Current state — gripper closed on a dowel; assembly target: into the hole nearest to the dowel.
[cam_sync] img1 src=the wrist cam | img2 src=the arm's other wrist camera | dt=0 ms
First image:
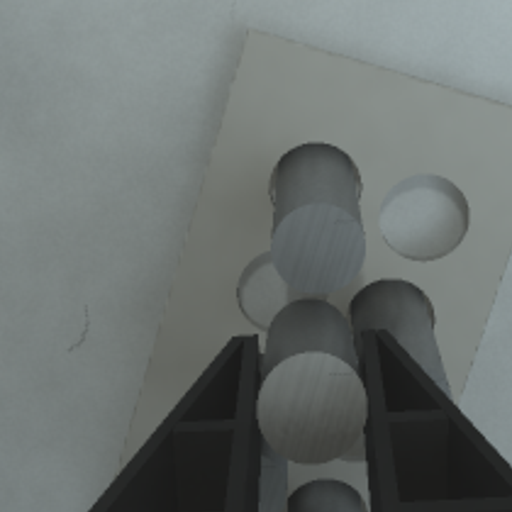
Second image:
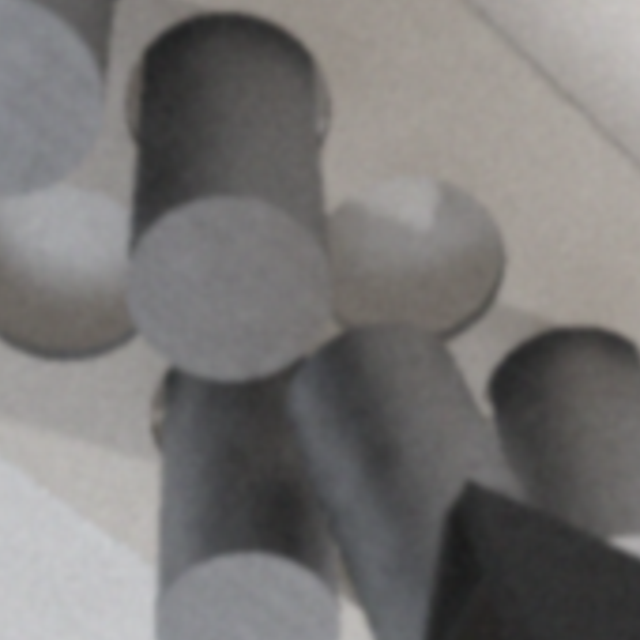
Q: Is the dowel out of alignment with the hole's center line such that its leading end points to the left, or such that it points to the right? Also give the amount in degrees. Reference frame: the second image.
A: 11° left
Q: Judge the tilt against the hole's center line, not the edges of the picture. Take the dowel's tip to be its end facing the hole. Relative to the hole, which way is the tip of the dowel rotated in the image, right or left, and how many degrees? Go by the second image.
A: Left, 11 degrees
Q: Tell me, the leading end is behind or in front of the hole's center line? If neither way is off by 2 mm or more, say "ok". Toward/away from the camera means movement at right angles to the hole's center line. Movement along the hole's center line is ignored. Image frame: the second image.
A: Behind
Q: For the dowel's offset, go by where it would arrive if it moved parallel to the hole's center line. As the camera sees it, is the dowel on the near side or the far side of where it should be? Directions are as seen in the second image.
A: the far side
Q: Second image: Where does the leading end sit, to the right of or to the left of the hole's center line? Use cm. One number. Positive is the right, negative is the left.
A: -0.4
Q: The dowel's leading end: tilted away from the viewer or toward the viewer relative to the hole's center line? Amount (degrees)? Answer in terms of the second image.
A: 8° toward
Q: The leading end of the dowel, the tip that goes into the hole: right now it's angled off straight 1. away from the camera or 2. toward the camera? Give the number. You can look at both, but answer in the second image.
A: 2
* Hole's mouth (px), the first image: (282, 292)
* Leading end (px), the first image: (309, 341)
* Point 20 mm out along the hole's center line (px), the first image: (280, 342)
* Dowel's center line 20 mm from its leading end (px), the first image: (310, 371)
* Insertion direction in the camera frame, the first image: [-0.06, -0.16, 0.98]
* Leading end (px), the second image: (373, 396)
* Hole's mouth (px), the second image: (408, 265)
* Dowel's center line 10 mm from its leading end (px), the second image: (408, 474)
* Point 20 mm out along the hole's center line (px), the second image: (427, 387)
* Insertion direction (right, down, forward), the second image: [-0.10, -0.55, 0.83]
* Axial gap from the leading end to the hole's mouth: 1.6 cm
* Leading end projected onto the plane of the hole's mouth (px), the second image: (362, 300)
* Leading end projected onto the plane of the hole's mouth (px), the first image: (308, 302)
